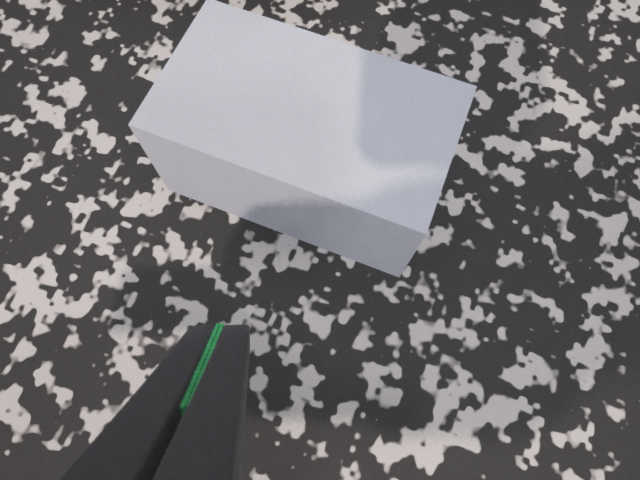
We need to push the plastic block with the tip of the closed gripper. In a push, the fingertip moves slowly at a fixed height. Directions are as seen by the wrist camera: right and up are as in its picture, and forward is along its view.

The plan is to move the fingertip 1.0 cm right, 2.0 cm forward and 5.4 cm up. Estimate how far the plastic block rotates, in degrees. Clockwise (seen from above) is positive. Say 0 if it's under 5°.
16

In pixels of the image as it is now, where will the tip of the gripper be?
(266, 141)

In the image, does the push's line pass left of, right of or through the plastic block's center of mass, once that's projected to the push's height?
Left of it

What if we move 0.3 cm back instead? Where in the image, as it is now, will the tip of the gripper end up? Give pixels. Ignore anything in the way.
(220, 335)
